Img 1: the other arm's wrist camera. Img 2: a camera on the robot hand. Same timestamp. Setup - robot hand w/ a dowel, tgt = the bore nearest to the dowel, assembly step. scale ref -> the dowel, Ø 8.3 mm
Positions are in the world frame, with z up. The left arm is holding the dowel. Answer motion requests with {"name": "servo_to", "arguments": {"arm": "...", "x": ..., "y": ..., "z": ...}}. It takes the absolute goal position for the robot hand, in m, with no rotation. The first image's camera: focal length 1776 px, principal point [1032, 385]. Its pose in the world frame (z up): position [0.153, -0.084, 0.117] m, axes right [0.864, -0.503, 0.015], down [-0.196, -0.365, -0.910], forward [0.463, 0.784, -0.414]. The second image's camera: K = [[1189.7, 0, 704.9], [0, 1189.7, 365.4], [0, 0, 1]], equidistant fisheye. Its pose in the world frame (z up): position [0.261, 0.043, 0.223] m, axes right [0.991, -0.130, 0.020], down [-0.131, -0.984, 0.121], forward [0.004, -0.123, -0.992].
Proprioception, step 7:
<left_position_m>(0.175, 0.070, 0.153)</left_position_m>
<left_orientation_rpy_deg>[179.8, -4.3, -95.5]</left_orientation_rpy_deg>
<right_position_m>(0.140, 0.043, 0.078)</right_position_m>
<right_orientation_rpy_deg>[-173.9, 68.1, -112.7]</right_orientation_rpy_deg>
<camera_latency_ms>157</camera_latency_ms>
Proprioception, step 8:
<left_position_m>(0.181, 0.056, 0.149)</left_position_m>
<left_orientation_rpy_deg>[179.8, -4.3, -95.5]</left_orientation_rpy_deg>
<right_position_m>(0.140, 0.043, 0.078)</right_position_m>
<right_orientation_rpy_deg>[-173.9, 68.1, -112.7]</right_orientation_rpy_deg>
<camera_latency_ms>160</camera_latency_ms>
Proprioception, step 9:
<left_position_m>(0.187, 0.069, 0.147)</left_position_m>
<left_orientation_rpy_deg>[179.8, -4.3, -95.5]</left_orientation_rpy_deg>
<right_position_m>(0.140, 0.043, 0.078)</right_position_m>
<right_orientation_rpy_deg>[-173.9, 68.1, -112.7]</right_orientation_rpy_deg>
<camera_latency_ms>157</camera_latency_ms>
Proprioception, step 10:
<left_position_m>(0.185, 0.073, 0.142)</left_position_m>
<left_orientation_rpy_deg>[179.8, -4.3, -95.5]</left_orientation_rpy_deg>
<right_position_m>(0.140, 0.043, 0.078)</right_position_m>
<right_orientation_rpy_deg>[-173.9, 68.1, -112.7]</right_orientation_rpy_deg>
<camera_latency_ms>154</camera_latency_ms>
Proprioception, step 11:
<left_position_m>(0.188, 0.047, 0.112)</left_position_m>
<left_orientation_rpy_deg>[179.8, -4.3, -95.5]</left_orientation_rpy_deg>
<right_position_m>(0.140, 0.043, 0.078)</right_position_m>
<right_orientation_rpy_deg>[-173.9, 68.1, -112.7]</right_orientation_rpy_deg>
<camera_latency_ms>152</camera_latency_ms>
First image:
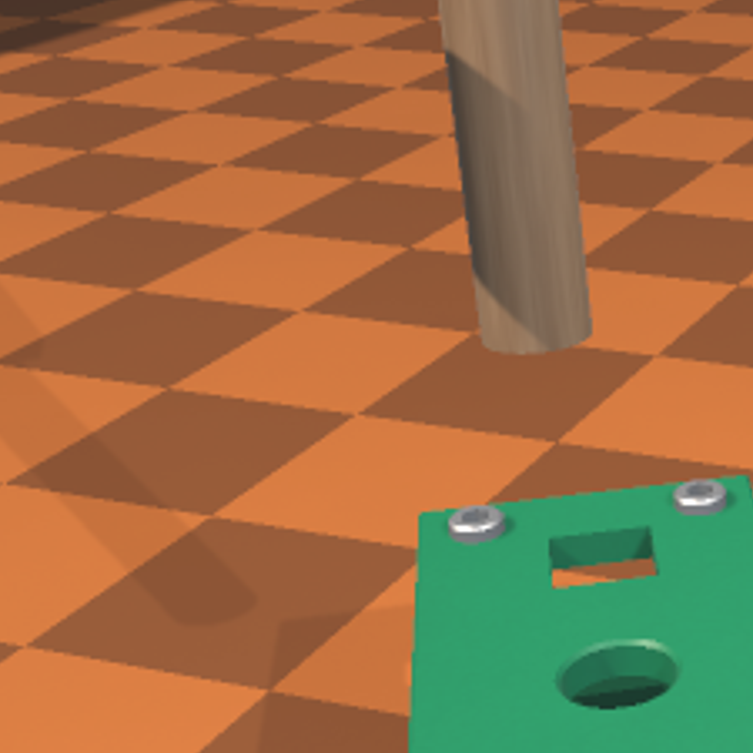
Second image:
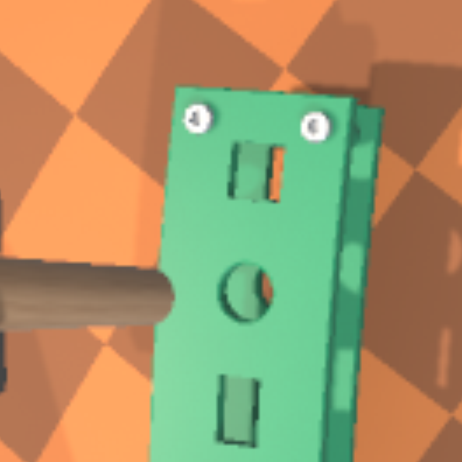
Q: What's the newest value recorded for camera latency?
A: 152 ms

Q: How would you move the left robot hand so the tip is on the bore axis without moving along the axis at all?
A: {"name": "servo_to", "arguments": {"arm": "left", "x": 0.191, "y": 0.045, "z": 0.112}}
